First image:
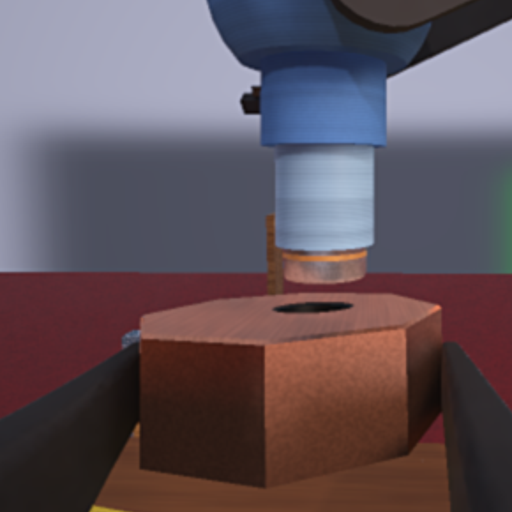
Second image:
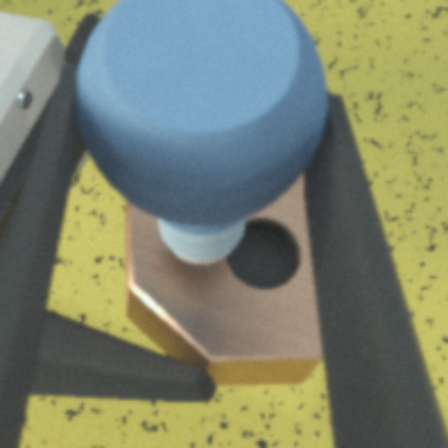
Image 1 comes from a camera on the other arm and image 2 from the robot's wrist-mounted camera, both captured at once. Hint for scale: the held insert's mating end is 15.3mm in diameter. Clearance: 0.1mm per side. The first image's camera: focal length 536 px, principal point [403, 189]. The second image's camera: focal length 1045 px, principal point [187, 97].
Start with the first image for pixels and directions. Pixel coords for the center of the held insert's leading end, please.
[325, 275]
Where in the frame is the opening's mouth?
[313, 307]
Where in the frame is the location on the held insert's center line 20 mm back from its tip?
[324, 167]
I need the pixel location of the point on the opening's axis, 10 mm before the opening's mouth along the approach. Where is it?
[313, 259]
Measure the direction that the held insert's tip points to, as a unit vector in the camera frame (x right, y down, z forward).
[0.00, 1.00, 0.03]
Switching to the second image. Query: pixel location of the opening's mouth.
[263, 252]
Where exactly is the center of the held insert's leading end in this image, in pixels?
[201, 231]
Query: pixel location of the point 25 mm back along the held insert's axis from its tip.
[201, 178]
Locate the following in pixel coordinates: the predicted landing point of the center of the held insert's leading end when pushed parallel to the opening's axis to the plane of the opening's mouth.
[198, 245]
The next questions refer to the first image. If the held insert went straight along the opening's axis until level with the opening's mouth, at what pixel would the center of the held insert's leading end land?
[325, 317]
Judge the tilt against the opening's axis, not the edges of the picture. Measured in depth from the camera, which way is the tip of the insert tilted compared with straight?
Away from the camera
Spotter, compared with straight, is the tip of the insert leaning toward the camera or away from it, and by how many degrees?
Away from the camera, 6°
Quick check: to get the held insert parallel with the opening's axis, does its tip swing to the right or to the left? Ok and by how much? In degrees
0 deg
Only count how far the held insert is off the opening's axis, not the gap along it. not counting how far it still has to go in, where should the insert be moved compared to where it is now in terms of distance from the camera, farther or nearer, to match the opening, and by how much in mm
farther, 14 mm
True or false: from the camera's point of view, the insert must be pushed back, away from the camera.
True
